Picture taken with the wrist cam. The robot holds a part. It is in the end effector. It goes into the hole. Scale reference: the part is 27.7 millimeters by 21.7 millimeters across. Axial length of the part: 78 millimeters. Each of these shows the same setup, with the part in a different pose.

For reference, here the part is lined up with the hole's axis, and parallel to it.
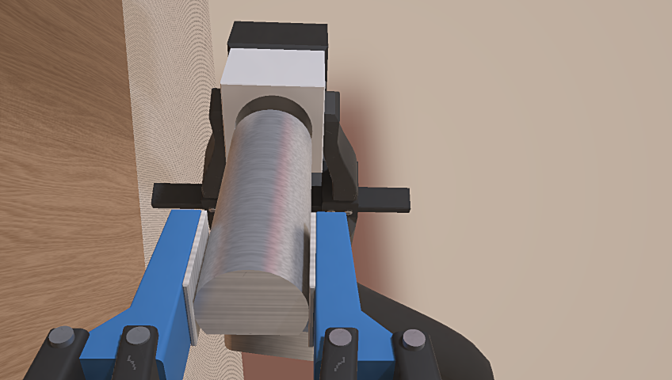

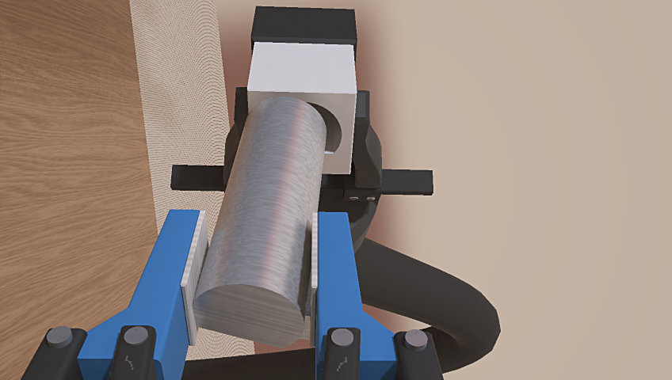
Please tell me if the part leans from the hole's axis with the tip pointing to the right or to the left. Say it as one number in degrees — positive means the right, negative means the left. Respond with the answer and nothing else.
4
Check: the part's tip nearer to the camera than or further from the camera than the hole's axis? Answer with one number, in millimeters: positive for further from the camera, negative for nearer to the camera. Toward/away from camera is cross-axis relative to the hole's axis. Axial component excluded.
-3.5
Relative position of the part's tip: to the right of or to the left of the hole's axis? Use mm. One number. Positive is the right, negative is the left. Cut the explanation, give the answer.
-5.5
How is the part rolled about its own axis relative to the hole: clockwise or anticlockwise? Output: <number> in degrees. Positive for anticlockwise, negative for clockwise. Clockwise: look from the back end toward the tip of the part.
-18
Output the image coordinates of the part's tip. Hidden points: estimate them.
(286, 130)
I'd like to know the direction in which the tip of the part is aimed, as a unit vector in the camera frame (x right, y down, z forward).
[0.06, -0.66, 0.74]

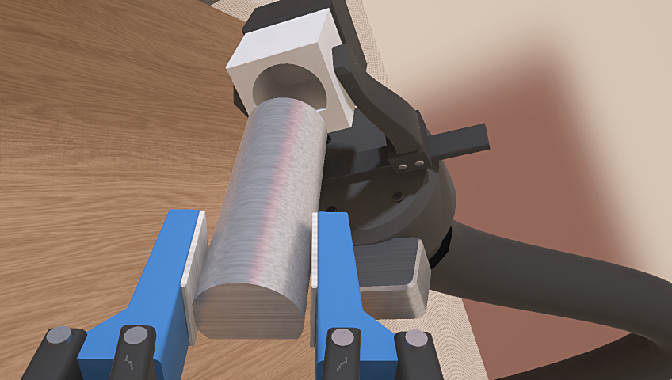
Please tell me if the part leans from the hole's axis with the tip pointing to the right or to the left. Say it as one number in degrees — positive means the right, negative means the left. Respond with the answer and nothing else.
-4
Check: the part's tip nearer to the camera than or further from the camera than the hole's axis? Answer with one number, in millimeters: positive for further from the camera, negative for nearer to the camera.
0.2
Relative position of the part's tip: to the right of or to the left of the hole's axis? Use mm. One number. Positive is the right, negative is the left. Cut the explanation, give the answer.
3.1
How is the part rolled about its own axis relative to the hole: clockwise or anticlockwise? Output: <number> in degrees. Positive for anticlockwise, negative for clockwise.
-15
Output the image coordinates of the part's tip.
(286, 132)
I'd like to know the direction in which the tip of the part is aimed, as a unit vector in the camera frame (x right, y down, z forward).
[0.06, -0.66, 0.75]
